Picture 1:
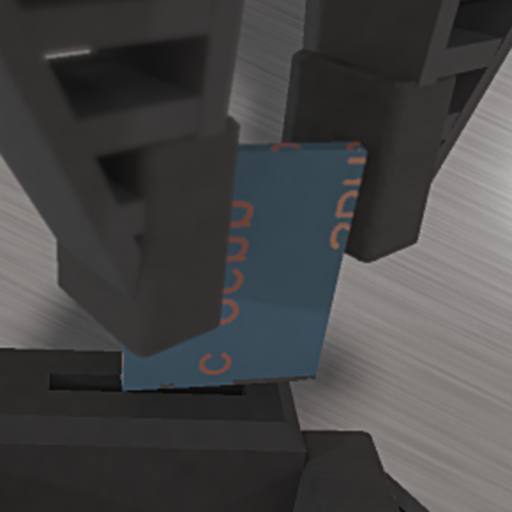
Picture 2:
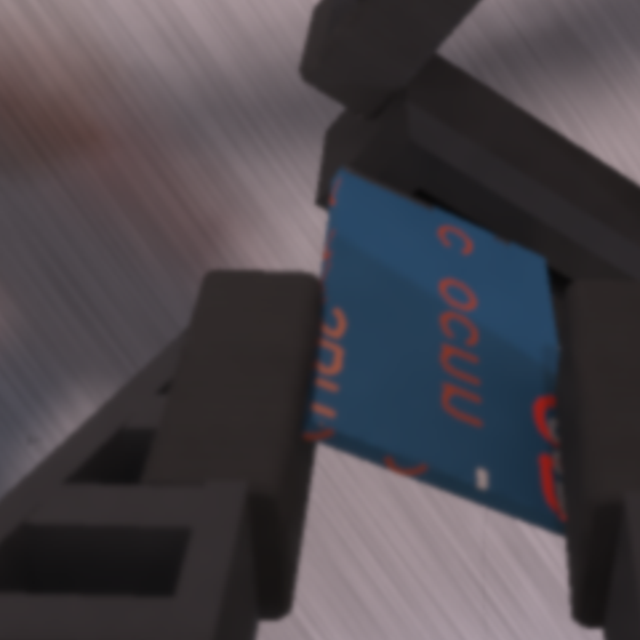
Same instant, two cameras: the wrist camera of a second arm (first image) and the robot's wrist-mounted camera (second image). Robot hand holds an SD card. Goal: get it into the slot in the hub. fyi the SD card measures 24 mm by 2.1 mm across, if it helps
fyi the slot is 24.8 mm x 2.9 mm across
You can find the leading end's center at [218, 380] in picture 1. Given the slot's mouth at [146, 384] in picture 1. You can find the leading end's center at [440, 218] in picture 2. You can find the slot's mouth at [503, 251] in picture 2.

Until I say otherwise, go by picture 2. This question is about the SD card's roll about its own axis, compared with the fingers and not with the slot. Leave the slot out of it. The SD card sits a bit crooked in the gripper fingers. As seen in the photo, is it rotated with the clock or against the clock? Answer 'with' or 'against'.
with

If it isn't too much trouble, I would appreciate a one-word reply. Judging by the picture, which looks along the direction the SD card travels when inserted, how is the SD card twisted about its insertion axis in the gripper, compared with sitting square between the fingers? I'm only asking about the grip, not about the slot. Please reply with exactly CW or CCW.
CW

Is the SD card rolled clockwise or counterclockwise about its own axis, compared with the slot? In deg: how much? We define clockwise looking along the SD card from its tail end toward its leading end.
7° counterclockwise

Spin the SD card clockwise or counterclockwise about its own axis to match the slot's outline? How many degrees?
7° clockwise

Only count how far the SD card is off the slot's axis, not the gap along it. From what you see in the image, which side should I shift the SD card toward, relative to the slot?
The right

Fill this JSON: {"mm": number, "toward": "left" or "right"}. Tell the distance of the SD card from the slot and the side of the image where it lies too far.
{"mm": 6.3, "toward": "left"}

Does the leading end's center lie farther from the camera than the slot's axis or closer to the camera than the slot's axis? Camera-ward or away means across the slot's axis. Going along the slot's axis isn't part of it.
closer

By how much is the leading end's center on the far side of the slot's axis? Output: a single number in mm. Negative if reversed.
-6.2

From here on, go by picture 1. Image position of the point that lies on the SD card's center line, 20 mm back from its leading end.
[236, 246]

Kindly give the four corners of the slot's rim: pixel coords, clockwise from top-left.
[49, 373], [244, 379], [246, 395], [46, 389]

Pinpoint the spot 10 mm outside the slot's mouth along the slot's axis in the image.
[149, 321]

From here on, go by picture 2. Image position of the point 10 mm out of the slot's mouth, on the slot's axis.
[509, 320]

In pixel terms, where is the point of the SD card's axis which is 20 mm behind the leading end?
[444, 364]

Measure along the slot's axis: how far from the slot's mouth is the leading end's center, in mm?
1.6 mm

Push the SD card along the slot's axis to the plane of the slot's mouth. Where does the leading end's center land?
[440, 209]

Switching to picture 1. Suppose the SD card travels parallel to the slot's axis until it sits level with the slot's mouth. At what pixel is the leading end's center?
[217, 389]
